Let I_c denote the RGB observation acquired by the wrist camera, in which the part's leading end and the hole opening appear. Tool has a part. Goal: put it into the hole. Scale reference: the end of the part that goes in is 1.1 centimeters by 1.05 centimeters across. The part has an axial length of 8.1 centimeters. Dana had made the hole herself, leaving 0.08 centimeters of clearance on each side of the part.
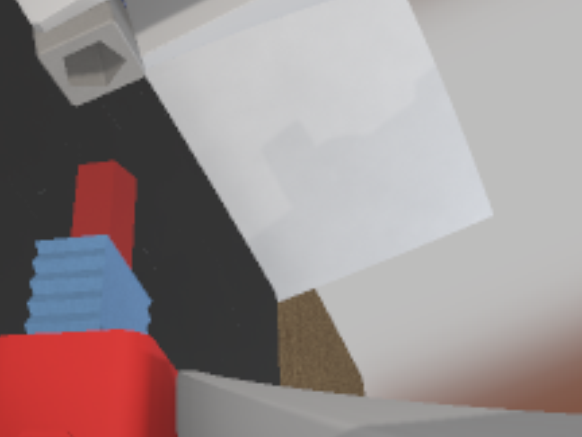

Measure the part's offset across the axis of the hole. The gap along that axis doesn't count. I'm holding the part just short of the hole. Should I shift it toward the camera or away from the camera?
I should shift it toward the camera.

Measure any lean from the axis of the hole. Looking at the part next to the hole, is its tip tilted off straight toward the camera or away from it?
Its tip is tilted off toward the camera.

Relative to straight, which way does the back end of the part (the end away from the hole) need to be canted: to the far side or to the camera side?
Camera side

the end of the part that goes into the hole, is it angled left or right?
right

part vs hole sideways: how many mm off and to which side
2.4 mm, left

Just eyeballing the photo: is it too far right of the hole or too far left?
It's too far left.

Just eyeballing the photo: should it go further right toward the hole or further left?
It should go further right.
